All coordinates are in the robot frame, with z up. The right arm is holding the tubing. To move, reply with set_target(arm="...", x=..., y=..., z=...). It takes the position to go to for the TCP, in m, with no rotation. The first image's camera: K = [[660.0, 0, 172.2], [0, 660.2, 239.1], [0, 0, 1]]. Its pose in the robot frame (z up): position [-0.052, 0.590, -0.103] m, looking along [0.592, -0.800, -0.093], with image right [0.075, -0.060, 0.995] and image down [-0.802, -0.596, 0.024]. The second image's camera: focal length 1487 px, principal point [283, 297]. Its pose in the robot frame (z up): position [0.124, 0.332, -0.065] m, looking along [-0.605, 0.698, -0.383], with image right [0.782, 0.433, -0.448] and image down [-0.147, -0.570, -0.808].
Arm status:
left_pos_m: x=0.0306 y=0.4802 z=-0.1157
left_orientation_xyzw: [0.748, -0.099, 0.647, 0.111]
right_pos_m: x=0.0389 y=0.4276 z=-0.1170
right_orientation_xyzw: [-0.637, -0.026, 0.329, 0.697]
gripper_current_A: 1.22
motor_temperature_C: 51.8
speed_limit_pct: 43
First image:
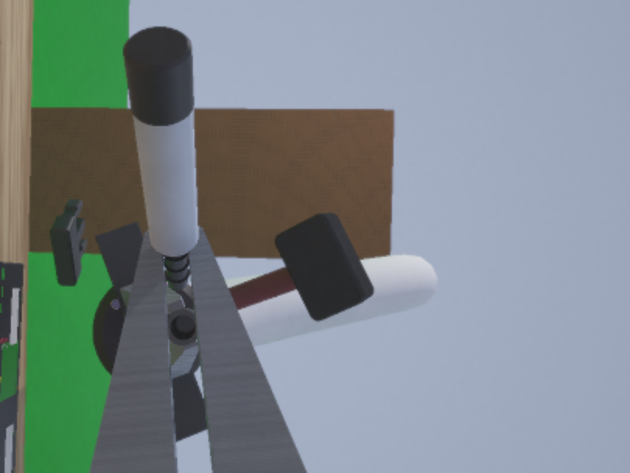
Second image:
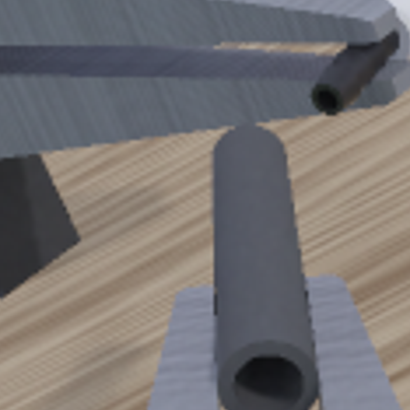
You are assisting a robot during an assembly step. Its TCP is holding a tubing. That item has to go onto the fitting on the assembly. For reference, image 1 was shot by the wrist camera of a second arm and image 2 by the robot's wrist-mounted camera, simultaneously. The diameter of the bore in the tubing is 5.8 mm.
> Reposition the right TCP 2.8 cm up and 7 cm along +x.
set_target(arm="right", x=0.1089, y=0.4276, z=-0.0890)
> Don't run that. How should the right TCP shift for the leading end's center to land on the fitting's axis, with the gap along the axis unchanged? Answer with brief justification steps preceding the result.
Now at x=0.0389 y=0.4276 z=-0.1170
Move by x=0.0037 y=0.0000 z=-0.0007
x: 0.0389 + 0.0037 = 0.0426
y: 0.4276 + 0.0000 = 0.4276
z: -0.1170 - 0.0007 = -0.1177
Answer: set_target(arm="right", x=0.0426, y=0.4276, z=-0.1177)
